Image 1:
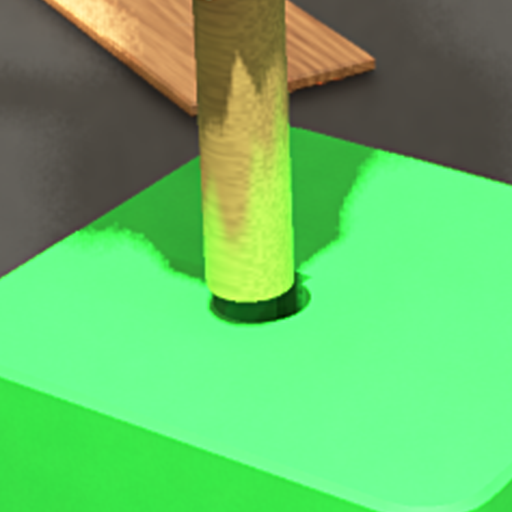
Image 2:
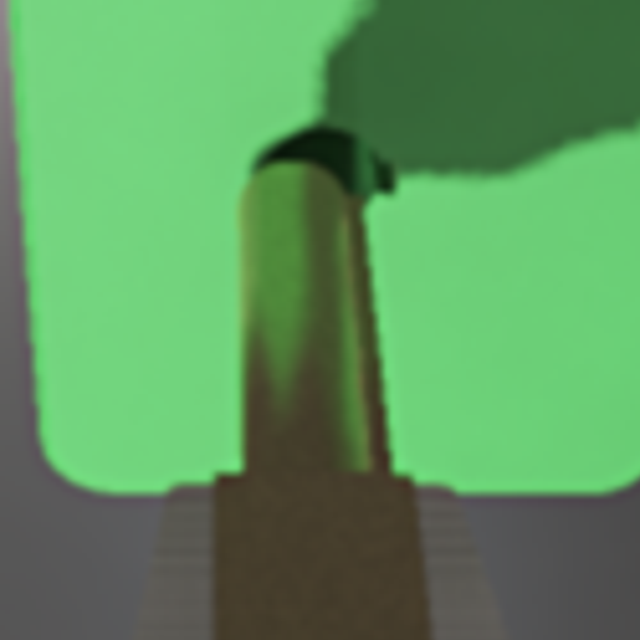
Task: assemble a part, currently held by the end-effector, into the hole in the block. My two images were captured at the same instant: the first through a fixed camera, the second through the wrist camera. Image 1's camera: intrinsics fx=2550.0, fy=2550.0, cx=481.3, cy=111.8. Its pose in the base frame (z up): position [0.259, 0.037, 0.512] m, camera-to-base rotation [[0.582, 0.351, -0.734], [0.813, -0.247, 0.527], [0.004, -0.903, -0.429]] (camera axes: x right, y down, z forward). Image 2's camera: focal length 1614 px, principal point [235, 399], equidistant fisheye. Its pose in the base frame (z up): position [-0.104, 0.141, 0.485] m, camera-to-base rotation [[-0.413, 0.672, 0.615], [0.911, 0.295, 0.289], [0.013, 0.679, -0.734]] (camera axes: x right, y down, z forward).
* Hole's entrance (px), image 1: [262, 298]
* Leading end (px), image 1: [249, 279]
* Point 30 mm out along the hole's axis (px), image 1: [254, 105]
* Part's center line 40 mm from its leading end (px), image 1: [239, 15]
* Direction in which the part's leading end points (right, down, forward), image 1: [0.00, 0.90, 0.44]
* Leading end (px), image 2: [291, 207]
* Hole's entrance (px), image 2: [321, 177]
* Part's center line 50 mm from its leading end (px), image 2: [309, 545]
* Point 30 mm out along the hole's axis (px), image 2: [337, 351]
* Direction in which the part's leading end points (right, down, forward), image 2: [-0.01, -0.68, 0.73]
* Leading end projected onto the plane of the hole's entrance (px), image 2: [289, 182]
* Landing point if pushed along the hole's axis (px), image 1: [251, 310]

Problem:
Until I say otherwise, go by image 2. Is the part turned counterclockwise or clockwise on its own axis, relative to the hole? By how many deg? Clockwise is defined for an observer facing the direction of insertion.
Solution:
0°
